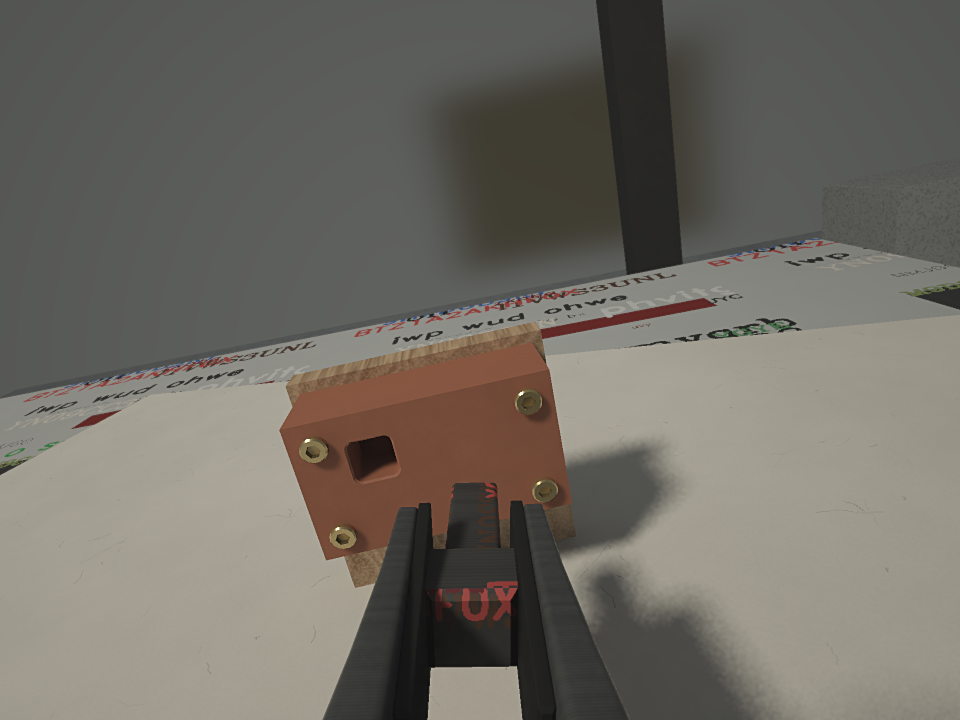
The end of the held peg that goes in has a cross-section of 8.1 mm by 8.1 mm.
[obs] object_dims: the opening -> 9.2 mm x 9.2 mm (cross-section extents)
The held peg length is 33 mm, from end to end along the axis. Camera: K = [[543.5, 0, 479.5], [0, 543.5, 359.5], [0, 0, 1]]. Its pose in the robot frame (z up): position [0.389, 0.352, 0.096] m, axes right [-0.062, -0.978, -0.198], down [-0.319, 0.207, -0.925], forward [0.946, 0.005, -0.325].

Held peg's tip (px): (474, 503)
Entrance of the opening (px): (372, 459)
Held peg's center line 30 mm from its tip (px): (472, 618)
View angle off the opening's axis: 29 degrees

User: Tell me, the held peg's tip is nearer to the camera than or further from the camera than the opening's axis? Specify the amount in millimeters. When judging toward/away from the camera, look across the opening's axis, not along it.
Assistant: Further, 0.1 mm
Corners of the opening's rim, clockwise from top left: (344, 445), (389, 435), (400, 474), (356, 484)

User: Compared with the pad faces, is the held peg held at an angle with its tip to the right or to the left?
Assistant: Right

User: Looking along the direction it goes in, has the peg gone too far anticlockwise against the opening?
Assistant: No

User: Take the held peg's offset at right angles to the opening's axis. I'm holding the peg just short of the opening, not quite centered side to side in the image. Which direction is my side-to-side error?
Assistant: Rightward.

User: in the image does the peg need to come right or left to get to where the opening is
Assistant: left
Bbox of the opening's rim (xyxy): [344, 435, 400, 484]

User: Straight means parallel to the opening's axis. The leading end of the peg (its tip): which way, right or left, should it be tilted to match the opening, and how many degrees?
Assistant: Left, 6°

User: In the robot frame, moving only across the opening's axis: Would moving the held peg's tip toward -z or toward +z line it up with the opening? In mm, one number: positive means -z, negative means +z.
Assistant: -4.8
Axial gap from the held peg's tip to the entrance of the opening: 16.4 mm

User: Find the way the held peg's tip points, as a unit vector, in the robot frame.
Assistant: [0.99, -0.04, -0.10]

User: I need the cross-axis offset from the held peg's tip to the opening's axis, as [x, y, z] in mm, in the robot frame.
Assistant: [-0.7, 19.0, 4.8]

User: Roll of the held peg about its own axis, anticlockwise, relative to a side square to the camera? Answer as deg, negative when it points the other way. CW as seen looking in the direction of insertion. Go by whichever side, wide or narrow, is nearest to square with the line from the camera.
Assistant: +2
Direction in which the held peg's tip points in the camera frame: [0.00, -0.23, 0.97]
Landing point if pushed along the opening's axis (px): (468, 459)

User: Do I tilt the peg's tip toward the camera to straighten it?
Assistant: Yes.

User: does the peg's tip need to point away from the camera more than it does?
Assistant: no
